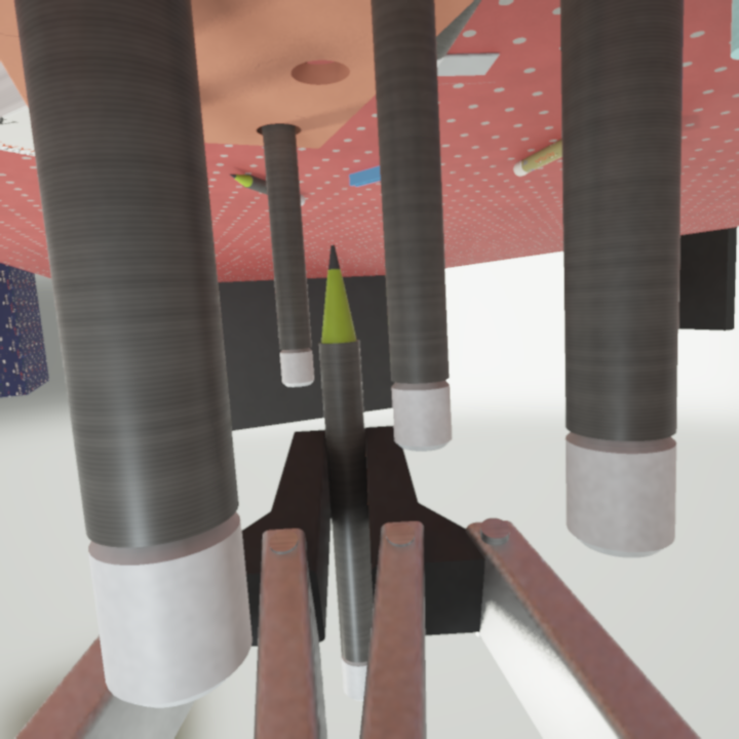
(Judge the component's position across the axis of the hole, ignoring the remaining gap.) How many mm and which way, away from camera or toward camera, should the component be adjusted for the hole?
1.4 mm toward the camera.
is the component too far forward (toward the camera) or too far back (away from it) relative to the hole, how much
too far back, 1.4 mm
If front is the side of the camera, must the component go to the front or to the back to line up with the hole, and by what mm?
To the front, 1.4 mm.
